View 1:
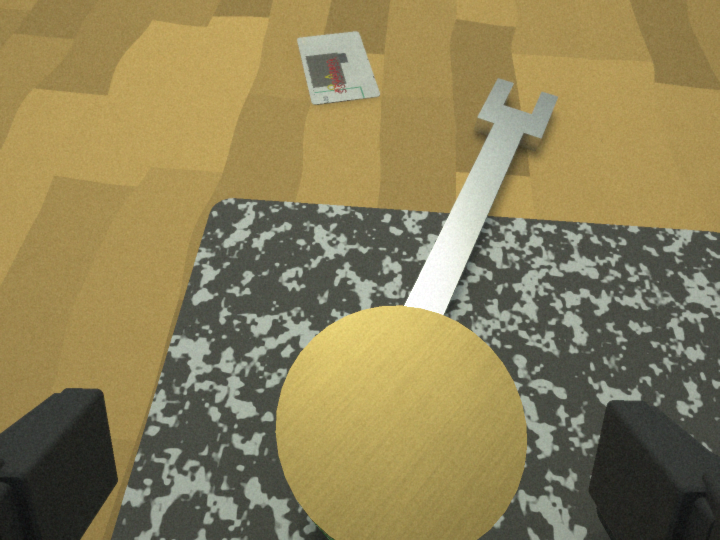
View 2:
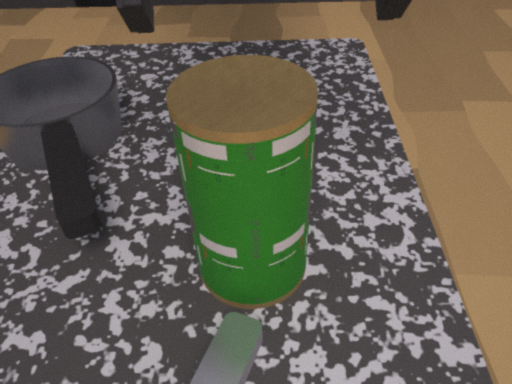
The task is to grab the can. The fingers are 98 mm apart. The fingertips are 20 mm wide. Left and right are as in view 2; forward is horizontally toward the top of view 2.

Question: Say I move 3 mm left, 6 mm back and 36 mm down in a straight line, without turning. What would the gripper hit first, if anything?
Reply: Nothing
